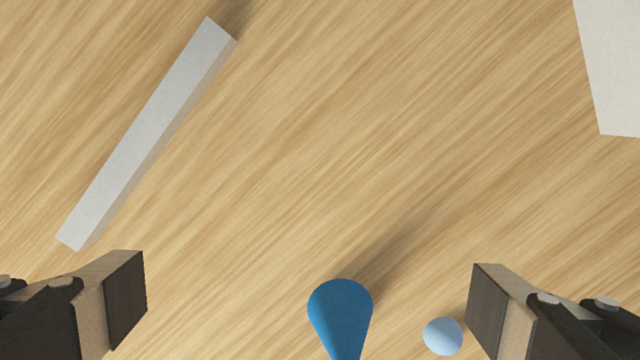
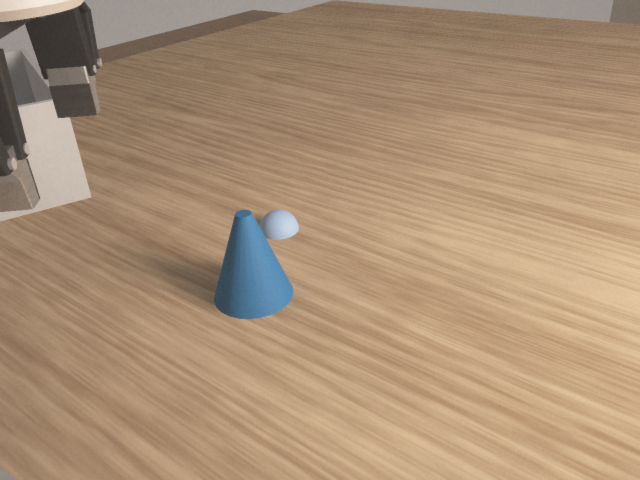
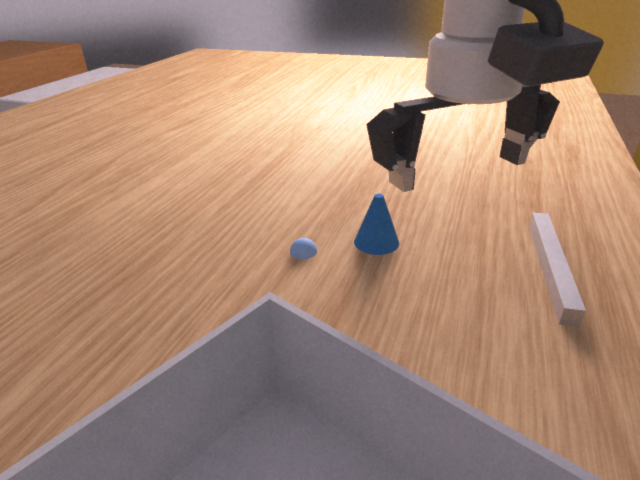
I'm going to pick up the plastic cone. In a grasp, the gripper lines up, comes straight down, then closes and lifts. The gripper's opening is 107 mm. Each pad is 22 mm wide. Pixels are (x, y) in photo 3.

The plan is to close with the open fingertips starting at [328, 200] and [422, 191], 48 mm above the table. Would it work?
No
